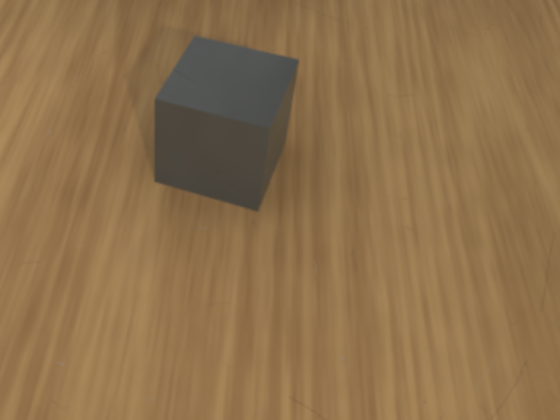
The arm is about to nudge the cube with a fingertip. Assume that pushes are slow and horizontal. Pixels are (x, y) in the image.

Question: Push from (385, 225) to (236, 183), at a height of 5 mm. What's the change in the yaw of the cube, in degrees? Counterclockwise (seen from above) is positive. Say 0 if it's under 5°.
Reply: -49
